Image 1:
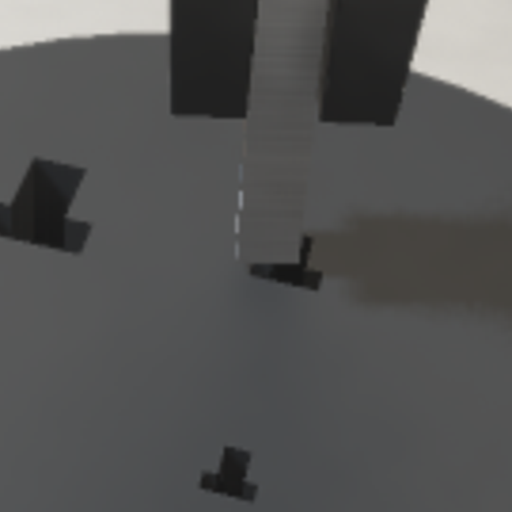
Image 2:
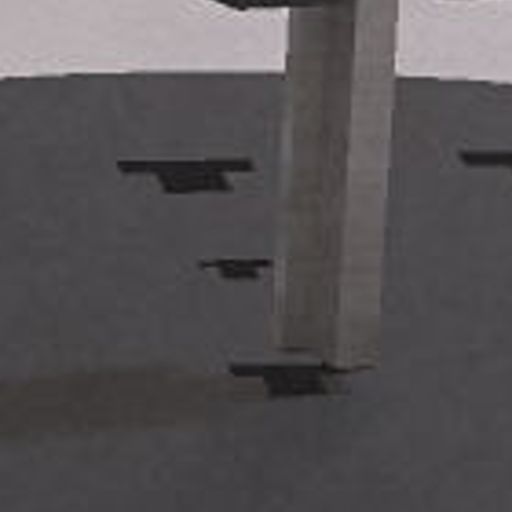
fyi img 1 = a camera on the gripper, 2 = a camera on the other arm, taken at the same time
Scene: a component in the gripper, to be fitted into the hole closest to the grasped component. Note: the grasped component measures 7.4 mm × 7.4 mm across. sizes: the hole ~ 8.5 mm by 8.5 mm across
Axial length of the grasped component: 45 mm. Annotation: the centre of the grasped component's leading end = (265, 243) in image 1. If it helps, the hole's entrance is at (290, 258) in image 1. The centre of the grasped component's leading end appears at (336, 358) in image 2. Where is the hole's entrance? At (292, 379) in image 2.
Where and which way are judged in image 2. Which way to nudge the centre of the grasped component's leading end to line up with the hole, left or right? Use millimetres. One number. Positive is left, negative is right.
+3.1

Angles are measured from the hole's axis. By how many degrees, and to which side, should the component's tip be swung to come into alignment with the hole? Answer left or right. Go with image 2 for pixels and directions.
2 degrees, right

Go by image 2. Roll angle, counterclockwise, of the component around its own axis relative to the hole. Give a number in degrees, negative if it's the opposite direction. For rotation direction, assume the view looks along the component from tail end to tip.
+14

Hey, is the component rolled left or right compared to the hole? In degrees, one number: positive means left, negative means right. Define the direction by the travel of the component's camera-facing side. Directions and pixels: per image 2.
-14

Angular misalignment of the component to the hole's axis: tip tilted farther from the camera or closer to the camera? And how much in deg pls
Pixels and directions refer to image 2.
0°
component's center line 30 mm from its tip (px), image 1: (283, 47)
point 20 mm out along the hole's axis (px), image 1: (308, 134)
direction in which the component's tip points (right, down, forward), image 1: [-0.02, 0.78, 0.62]
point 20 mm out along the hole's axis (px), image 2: (300, 109)
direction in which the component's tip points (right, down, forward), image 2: [-0.03, 0.93, 0.37]
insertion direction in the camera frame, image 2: [0.00, 0.93, 0.38]
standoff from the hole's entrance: 1.5 mm
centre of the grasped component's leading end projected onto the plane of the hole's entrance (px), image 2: (335, 378)
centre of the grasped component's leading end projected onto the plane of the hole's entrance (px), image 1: (264, 252)
